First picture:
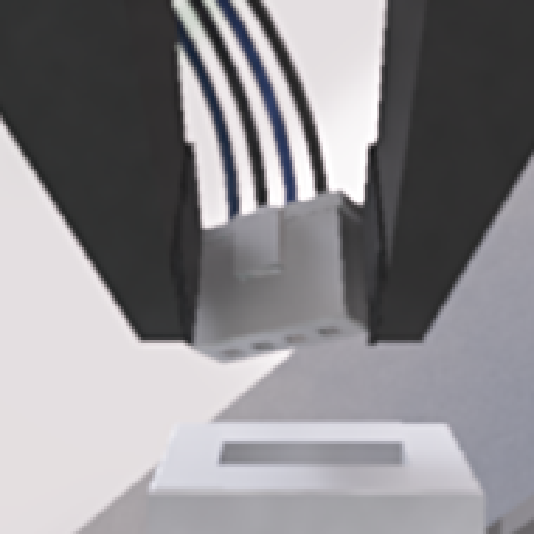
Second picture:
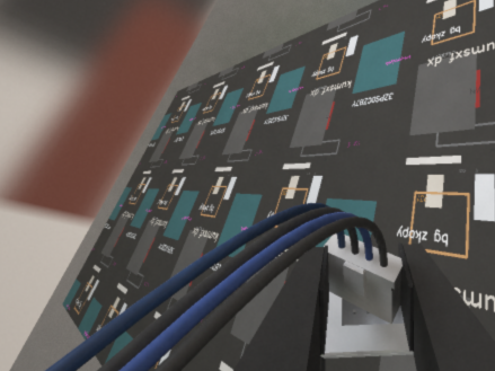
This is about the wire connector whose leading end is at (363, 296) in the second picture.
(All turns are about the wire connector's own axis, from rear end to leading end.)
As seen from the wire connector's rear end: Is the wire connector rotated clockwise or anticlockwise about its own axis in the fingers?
clockwise
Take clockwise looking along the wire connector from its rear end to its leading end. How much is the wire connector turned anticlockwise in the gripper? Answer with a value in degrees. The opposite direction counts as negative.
-31
